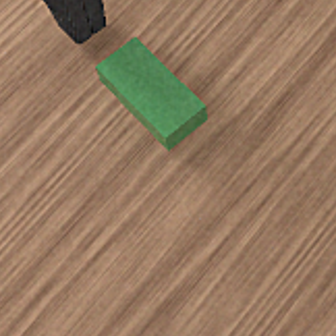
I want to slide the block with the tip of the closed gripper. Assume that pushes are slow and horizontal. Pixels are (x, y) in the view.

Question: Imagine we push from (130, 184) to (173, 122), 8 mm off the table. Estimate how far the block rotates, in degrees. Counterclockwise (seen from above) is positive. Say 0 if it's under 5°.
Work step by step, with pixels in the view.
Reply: In the view, it goes mostly up.
The center of mass is at (151, 93).
The push's line passes right of the center of mass.
Pushing up, right of the center of mass, turns it counterclockwise.
Answer: 31
